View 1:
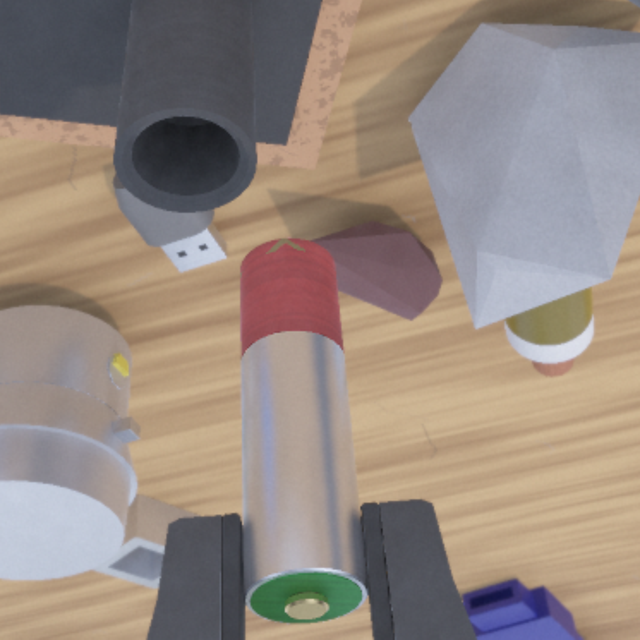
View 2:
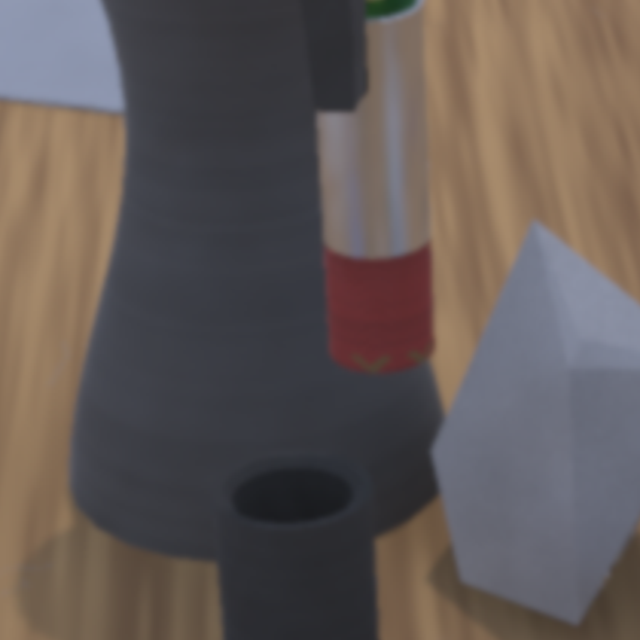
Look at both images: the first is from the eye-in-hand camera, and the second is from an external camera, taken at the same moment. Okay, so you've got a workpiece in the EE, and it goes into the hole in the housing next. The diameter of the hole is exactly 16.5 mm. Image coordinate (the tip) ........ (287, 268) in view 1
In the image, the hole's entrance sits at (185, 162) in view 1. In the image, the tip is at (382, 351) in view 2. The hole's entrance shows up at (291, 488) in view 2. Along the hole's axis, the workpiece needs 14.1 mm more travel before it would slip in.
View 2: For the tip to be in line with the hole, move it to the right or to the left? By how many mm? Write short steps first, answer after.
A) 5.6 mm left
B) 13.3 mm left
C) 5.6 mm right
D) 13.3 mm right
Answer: Tip at (382, 351), hole at (291, 488)
Gap along the axis ≈ 14.1 mm
Pushed straight in, it lands at (386, 443)
Its miss has a component of 97.2 px to the right
Scale that way ≈ 7.33 px/mm
Offset = 97.2 / 7.33 = 13.3 mm
=> B
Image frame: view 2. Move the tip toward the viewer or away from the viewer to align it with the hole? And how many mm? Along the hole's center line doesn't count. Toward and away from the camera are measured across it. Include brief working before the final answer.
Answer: View 2: tip at (382, 351), hole at (291, 488)
View 1: tip at (287, 268), hole at (185, 162)
Let g be the gap along the axis, d the offset away from view 2's camera, and s the offset to the right in view 2
s ≈ 13.3 mm
In view 2 it looks 17.8 mm out along the axis: 0.87 g + 0.49 d - 0.01 s = 17.8
In view 1 it looks 15.8 mm across the axis (right is positive): 0.92 d + 0.4 s = 15.8
Solving: g = 14.2 mm, d = 11.4 mm
=> toward, 11.4 mm
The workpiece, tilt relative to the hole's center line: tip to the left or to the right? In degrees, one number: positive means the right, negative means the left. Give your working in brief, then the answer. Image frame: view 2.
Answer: Tip at (382, 351)
30 mm back along its center line: (373, 145)
If it were straight, that would be at (373, 145)
The difference has a component of 0.0 px to the right
At about 7.67 px/mm, that's 0.0 / 7.67 = 0.0 mm
Its rear end leans asin(0.0 / 30) = 0° that way
=> 0
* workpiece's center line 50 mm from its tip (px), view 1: (306, 599)
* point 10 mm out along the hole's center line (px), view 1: (183, 209)
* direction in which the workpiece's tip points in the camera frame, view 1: [-0.05, -0.69, 0.72]
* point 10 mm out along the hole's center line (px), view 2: (287, 423)
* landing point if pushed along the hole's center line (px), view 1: (283, 201)
